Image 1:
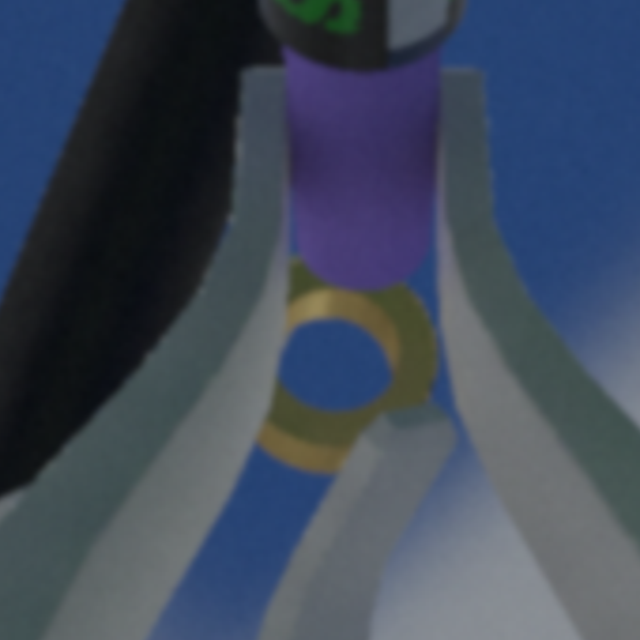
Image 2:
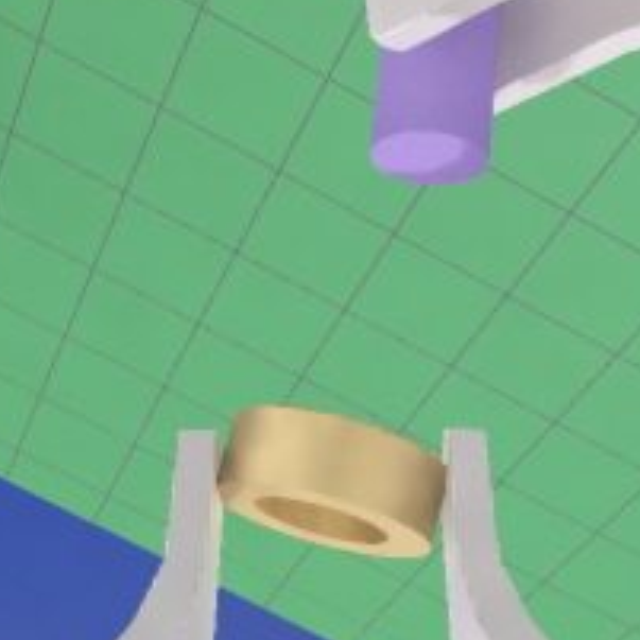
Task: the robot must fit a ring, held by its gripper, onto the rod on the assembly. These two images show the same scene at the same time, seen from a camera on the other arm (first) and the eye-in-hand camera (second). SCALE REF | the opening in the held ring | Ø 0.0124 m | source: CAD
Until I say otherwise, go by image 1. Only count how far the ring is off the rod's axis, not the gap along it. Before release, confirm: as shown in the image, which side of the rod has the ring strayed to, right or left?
Left
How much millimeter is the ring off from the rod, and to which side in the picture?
2.6 mm to the left
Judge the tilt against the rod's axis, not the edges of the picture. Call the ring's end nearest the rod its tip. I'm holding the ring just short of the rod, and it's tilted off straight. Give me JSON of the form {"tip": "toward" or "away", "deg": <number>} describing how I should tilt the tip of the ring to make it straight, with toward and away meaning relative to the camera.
{"tip": "away", "deg": 8}
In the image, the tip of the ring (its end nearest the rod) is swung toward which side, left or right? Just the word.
right
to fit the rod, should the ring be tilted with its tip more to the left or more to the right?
left
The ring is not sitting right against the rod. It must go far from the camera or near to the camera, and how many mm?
Near to the camera, by 4.8 mm.
